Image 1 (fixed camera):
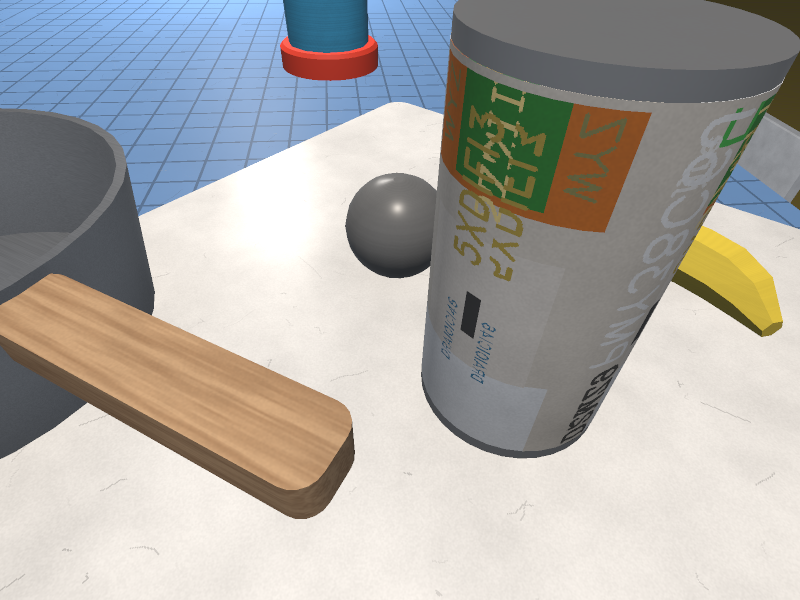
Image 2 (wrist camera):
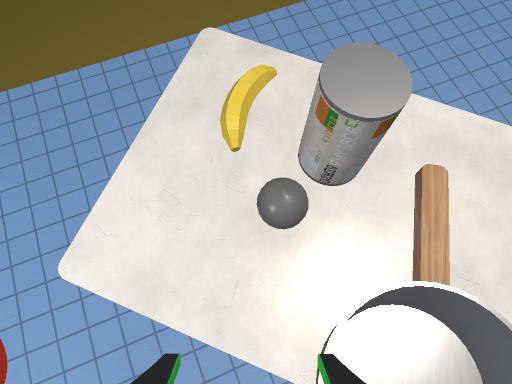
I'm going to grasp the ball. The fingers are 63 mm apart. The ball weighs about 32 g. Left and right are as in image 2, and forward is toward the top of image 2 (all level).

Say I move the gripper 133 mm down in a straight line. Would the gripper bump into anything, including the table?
Yes.
